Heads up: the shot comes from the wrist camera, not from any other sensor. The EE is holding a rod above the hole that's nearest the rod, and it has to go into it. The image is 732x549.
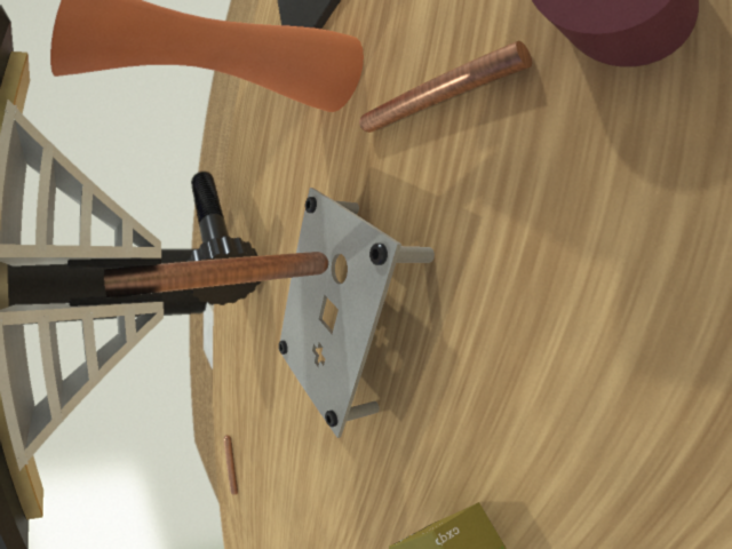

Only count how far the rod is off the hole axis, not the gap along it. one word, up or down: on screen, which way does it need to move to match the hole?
down

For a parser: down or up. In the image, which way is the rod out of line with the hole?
up

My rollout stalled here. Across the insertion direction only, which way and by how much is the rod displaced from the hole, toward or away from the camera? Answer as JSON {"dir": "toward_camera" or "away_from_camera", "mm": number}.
{"dir": "away_from_camera", "mm": 4.7}

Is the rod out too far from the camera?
Yes

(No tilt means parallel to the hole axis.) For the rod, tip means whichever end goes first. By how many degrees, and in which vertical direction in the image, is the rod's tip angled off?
4° up
